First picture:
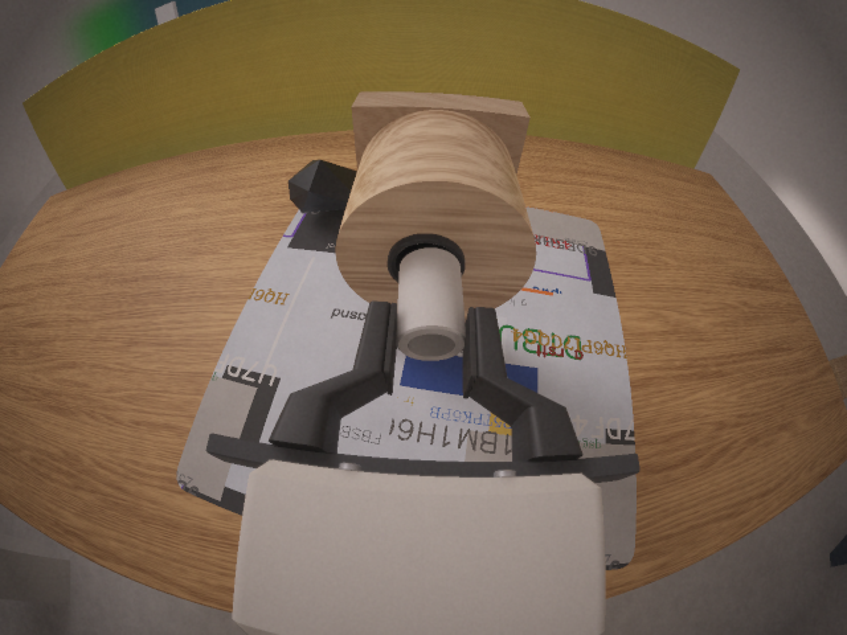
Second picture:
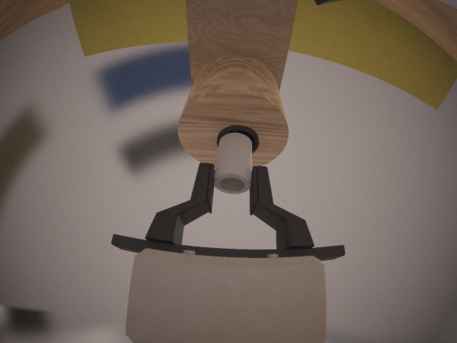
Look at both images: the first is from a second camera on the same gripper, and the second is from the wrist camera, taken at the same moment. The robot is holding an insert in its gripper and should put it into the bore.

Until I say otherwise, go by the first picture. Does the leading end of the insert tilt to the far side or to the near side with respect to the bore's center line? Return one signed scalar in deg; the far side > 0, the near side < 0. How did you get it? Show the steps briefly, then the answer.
If it were straight, the insert would be seen about 48° from end-on
It's seen about 49° from end-on
Its rear end leans 49 - 48 = 1° to the far side, so its leading end points to the near side
So: -1
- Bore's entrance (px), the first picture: (426, 268)
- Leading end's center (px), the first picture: (429, 269)
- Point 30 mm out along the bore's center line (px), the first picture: (423, 339)
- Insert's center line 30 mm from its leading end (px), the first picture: (431, 341)
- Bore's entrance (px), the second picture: (237, 144)
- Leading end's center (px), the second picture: (235, 144)
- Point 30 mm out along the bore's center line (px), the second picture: (236, 182)
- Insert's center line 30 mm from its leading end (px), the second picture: (232, 182)
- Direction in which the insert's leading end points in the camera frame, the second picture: [0.09, -0.81, 0.58]
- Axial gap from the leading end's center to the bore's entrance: 0.6 mm
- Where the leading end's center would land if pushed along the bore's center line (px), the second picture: (235, 144)
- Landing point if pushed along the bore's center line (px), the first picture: (429, 268)

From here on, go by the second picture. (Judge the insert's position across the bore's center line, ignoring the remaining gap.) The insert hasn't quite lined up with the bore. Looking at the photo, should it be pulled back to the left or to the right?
It should be pulled back to the right.

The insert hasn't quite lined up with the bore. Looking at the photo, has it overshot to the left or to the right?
It has overshot to the left.
